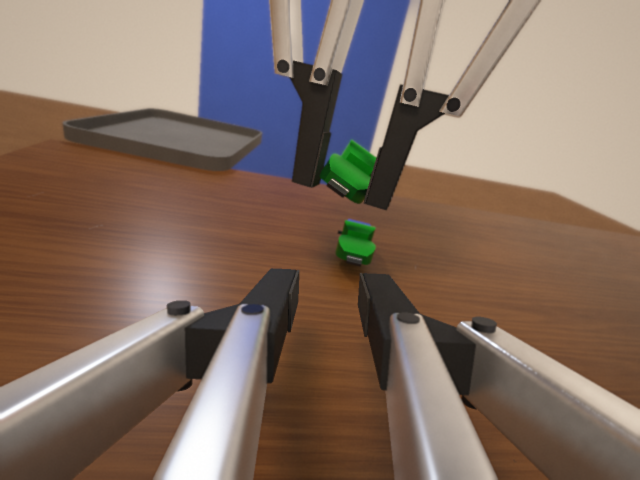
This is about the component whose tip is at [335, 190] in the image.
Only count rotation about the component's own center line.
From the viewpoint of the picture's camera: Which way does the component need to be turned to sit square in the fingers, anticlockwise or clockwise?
Anticlockwise

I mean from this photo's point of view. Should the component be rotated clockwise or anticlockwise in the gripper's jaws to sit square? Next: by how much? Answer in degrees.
20.5° anticlockwise

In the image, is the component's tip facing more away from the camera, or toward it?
Toward

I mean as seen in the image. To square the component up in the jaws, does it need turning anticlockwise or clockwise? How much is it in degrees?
20.5° anticlockwise
